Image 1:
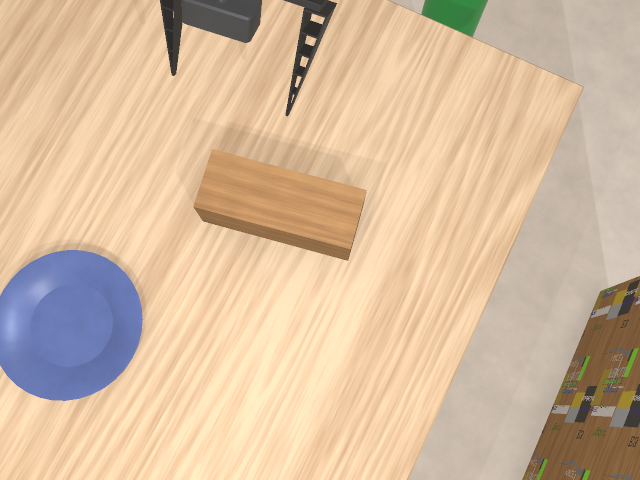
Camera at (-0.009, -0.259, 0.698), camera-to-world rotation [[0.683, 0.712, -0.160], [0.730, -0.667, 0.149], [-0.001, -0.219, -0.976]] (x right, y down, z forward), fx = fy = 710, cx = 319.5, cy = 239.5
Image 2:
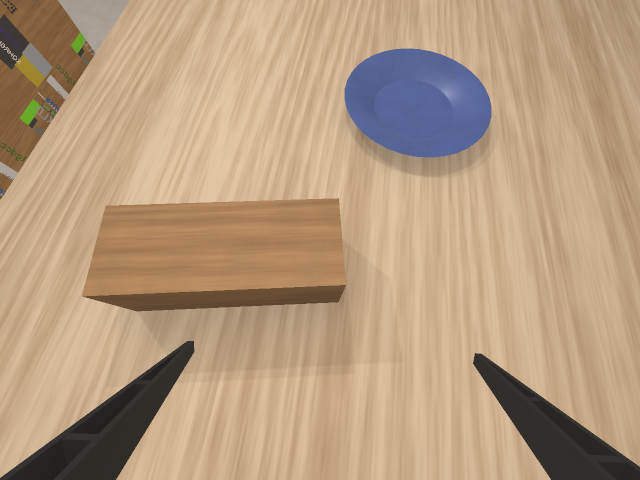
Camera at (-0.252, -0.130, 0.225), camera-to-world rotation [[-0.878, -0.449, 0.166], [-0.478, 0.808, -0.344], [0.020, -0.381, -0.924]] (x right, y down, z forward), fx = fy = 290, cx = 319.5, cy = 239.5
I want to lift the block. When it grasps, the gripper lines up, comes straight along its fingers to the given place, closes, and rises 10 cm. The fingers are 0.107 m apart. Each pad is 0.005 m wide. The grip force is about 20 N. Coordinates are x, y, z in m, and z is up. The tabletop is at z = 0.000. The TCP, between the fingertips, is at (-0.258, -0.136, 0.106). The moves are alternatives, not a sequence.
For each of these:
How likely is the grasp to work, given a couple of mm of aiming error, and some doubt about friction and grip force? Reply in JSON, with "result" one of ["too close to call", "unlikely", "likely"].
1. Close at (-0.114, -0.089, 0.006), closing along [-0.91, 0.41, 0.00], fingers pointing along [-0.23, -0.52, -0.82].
{"result": "unlikely"}
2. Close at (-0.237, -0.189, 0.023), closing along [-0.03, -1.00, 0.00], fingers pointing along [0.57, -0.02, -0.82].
{"result": "unlikely"}
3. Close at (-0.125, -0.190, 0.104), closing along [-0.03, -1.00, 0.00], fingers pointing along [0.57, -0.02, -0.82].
{"result": "unlikely"}
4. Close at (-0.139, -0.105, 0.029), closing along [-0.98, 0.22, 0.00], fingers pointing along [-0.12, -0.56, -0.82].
{"result": "unlikely"}
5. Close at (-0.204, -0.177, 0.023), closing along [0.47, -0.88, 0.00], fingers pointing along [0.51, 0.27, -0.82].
{"result": "likely"}
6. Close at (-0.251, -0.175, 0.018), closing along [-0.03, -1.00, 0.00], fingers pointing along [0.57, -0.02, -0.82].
{"result": "unlikely"}
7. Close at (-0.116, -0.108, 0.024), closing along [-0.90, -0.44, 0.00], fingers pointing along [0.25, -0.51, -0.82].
{"result": "unlikely"}
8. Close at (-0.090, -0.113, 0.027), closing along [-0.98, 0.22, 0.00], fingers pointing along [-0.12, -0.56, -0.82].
{"result": "unlikely"}
